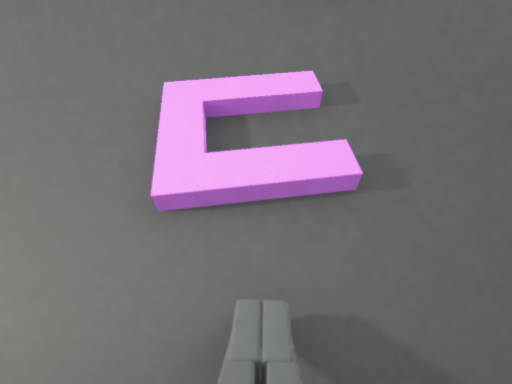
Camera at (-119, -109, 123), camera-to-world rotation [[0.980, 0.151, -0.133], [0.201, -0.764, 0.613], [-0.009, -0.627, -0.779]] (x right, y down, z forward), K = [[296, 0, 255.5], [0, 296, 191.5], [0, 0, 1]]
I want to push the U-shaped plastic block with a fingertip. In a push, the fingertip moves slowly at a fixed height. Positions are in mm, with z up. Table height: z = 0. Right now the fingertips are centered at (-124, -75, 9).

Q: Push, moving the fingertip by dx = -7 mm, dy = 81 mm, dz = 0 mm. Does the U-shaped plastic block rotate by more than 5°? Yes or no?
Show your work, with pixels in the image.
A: The push goes from (261, 312) to (276, 158).
In the image, it goes mostly up.
The center of mass is at (236, 130).
The push's line passes right of the center of mass.
Pushing up, right of the center of mass, turns it counterclockwise.
Answer: Yes

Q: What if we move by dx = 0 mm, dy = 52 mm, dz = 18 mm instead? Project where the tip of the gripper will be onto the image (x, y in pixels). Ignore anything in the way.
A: (284, 176)

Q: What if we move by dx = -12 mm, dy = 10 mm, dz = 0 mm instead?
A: (237, 279)

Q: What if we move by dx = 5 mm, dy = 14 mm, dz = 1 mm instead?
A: (280, 277)

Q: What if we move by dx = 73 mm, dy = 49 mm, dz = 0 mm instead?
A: (445, 233)

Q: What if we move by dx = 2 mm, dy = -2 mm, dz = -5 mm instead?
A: (265, 323)
